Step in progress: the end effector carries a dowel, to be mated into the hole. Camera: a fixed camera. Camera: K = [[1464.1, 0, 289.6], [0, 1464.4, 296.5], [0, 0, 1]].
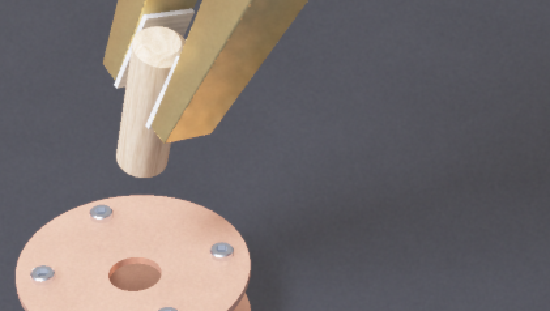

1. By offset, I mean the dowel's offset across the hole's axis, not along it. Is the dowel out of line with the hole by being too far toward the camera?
No
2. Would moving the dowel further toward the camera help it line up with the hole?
Yes
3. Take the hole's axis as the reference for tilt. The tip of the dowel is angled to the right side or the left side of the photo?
It is angled to the left side.
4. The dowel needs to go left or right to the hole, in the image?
Left
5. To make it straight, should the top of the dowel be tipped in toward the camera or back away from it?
It should be tipped 15 degrees back away from the camera.
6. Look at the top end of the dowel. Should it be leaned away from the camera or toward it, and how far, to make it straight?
Away from the camera, 15 degrees
